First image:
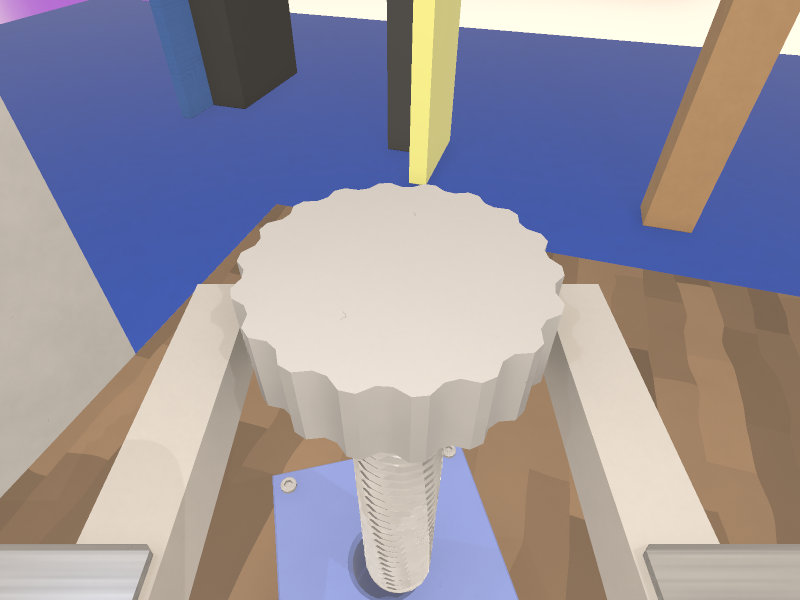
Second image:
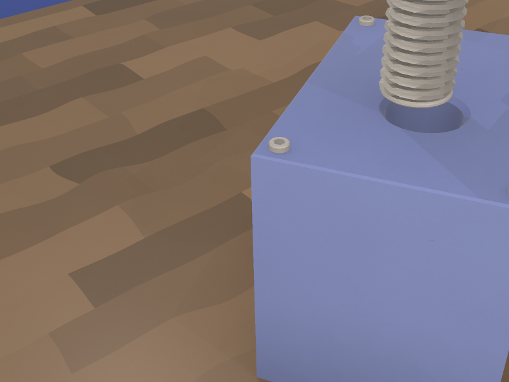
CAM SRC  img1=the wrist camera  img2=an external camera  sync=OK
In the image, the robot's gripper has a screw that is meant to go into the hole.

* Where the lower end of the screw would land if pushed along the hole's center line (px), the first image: [398, 563]
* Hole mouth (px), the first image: [386, 559]
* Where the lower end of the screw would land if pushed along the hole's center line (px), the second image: [414, 105]
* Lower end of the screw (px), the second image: [415, 91]
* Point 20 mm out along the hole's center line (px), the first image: [386, 532]
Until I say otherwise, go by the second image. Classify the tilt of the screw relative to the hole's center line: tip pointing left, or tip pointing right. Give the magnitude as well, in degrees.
0°
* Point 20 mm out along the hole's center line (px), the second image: [433, 40]
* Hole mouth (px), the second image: [424, 110]
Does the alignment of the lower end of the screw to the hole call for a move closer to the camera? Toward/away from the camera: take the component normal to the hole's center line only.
Yes
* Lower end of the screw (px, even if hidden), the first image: [398, 558]
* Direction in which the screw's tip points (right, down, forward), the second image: [0.01, 0.82, 0.58]
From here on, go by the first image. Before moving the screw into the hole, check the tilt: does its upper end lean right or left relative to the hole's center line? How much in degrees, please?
0°
